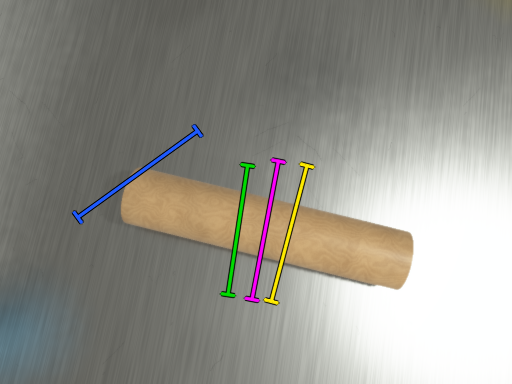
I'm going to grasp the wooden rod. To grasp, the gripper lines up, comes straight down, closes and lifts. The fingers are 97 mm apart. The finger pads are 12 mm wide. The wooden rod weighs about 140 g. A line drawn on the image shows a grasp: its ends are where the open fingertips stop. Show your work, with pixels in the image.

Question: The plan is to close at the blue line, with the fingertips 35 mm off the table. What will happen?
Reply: Open fingertips: (77, 217) and (197, 130)
Way in: clear.
The fingers overlap it by 5 mm from their tips.
They meet a corner or a slope.
That's too steep for friction to hold.
Answer: It slips out as the fingers close.
